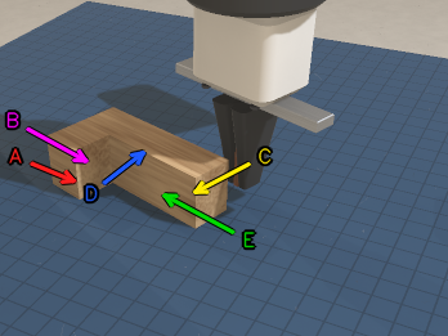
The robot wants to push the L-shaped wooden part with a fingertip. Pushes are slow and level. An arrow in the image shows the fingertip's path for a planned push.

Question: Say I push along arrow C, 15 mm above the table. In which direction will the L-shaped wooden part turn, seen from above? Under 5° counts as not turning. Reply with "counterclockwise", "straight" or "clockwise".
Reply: clockwise
